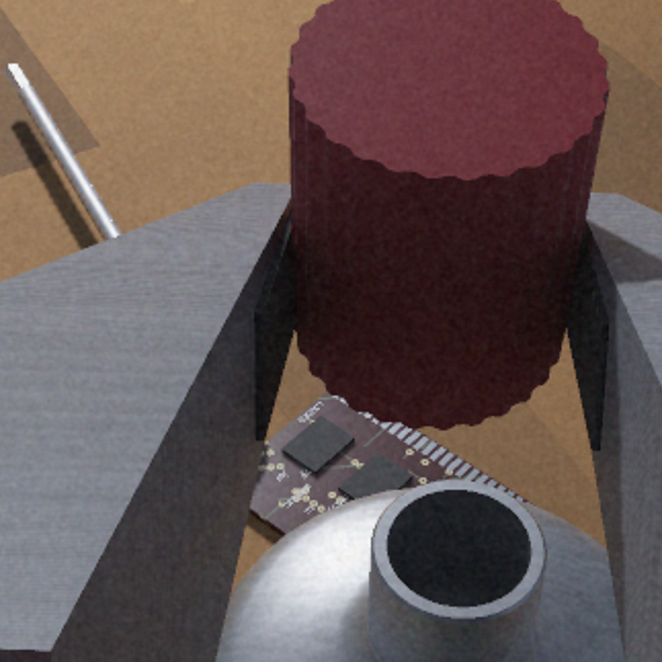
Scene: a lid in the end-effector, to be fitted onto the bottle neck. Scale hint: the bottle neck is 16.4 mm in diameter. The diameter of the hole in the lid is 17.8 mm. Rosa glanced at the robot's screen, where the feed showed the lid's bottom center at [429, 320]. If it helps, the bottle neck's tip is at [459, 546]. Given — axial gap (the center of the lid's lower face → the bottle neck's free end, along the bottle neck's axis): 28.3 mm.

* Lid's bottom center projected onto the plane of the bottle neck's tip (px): [413, 538]
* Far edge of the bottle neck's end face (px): [464, 478]
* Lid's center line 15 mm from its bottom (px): [440, 187]
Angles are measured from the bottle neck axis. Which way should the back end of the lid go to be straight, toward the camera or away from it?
Away from the camera, by 5°.
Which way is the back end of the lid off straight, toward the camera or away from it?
Toward the camera, by 5°.
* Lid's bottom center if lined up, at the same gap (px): [482, 329]
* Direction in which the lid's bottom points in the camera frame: [-0.05, 0.67, 0.74]
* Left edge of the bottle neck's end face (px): [371, 538]
